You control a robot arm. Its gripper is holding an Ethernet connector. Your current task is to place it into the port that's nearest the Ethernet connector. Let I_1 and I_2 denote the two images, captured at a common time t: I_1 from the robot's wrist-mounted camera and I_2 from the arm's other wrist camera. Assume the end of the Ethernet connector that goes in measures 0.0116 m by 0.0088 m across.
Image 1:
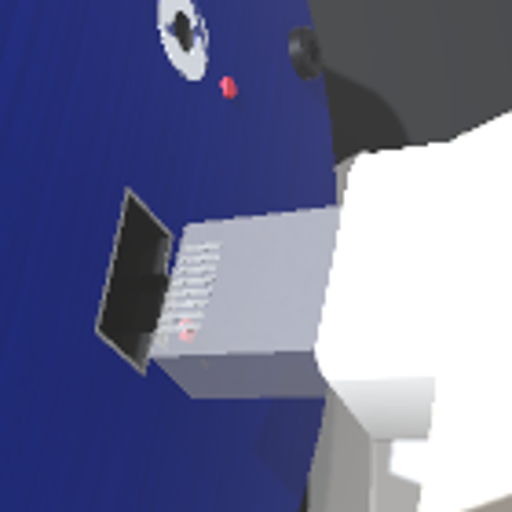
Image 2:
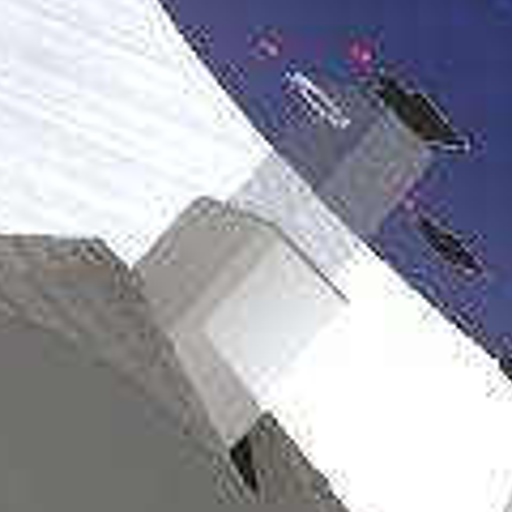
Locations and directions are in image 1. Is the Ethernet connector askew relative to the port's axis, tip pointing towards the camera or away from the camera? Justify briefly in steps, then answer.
If it were straight, the Ethernet connector would be seen about 61° from end-on
It's seen about 58° from end-on
Its rear end leans 61 - 58 = 3° towards the camera, so its tip points away from the camera
Final answer: away
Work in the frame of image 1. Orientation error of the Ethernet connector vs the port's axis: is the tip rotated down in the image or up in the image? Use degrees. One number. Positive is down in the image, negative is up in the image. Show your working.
Tip at (186, 311)
10 mm back along its center line: (302, 303)
If it were straight, that would be at (305, 300)
The difference has a component of 3.0 px down in the image
At about 13.93 px/mm, that's 3.0 / 13.93 = 0.2 mm
Its rear end leans asin(0.2 / 10) = 1° that way, so its tip points up in the image
Final answer: -1
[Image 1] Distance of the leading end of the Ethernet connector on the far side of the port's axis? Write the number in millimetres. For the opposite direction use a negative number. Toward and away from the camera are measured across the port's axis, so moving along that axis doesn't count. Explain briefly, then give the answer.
Image 1: tip at (186, 311), port at (136, 281)
Image 2: tip at (382, 124), port at (417, 116)
Let g be the gap along the axis, d the offset away from image 1's camera, and s the offset downward in image 1
s ≈ 2.7 mm
In image 1 it looks 3.7 mm out along the axis: 0.86 g + 0.52 d - 0.01 s = 3.7
In image 2 it looks -1.8 mm across the axis (right is positive): -0.99 d - 0.16 s = -1.8
Solving: g = 3.5 mm, d = 1.4 mm
Final answer: 1.4
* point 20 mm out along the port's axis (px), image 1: (379, 253)
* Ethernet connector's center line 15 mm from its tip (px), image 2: (275, 248)
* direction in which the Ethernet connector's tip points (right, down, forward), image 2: [0.67, -0.70, 0.25]
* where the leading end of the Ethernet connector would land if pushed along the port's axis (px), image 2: (407, 98)
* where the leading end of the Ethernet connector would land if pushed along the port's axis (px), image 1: (148, 314)
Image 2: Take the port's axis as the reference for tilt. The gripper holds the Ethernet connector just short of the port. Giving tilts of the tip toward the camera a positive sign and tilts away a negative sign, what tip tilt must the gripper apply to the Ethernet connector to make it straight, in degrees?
+2°
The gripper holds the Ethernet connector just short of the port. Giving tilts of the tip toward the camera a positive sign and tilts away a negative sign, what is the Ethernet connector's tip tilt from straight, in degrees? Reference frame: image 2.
-2°
